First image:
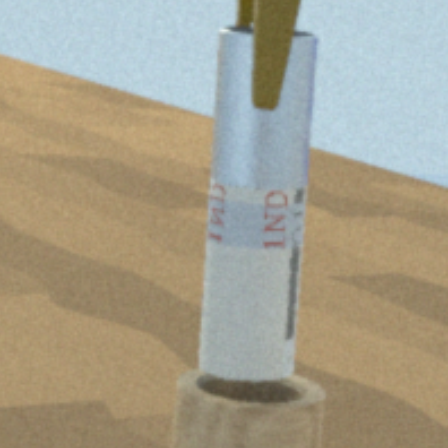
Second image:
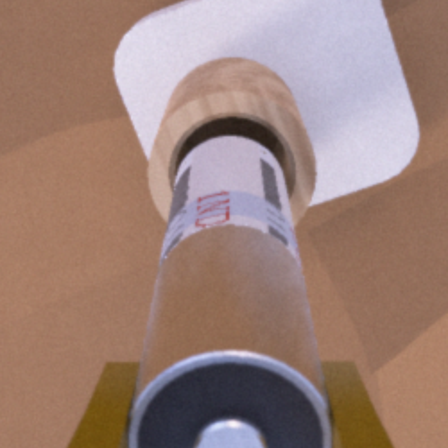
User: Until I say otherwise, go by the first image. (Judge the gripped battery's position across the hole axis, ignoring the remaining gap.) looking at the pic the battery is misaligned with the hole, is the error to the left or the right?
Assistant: to the left
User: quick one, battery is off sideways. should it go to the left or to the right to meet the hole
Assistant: to the right
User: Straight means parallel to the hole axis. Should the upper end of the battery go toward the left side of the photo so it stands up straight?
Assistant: No
